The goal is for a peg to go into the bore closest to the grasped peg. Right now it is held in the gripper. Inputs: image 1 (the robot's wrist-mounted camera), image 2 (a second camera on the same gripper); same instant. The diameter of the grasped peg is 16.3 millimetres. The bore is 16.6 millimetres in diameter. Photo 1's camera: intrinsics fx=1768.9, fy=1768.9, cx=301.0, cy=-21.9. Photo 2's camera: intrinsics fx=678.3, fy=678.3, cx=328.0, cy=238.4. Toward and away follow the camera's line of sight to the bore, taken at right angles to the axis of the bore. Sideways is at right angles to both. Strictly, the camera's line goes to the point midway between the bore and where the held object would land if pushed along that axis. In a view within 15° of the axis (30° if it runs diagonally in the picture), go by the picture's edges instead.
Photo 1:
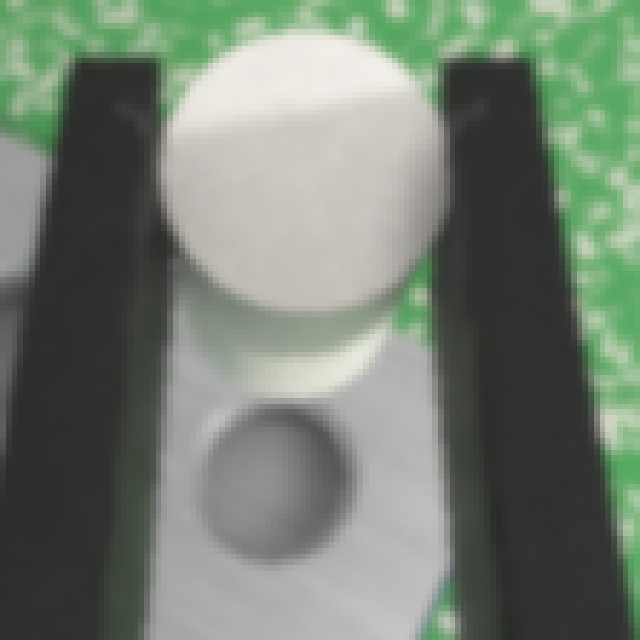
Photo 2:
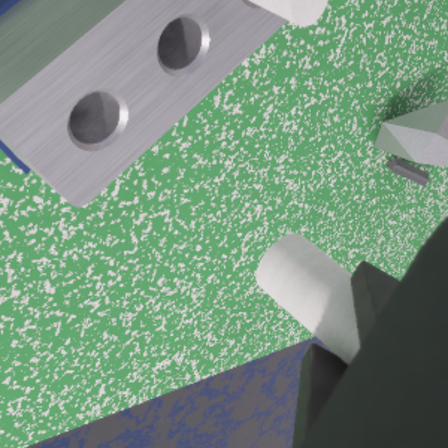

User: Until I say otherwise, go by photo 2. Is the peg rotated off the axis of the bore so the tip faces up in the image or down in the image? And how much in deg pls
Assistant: Up, 2°
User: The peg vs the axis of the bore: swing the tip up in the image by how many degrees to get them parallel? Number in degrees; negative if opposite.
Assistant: -2
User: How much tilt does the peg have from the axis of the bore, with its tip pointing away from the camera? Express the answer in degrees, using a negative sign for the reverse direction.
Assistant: +2
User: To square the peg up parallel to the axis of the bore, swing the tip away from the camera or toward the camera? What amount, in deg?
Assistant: Toward, 2°
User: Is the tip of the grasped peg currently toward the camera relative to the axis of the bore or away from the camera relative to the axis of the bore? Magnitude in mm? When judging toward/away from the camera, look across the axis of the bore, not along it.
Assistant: Away, 5.2 mm
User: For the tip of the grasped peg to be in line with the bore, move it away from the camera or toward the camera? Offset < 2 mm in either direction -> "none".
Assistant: Toward
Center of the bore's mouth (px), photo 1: (274, 474)
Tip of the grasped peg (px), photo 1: (287, 291)
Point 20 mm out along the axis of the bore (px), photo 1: (271, 451)
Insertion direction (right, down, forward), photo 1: [0.00, 0.38, 0.92]
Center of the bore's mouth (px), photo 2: (98, 120)
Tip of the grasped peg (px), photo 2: (282, 261)
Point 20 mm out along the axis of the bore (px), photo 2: (139, 150)
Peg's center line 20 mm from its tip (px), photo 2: (338, 308)
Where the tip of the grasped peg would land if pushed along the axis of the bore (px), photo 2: (108, 131)
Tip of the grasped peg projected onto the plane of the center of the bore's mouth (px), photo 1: (292, 430)
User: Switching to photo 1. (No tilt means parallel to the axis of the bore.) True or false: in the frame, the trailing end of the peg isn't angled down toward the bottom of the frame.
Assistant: False
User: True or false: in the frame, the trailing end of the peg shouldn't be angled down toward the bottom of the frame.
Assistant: True
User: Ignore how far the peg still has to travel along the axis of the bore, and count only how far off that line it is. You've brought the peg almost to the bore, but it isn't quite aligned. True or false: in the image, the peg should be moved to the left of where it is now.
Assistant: True
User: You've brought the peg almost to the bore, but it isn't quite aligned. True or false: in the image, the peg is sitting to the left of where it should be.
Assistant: False
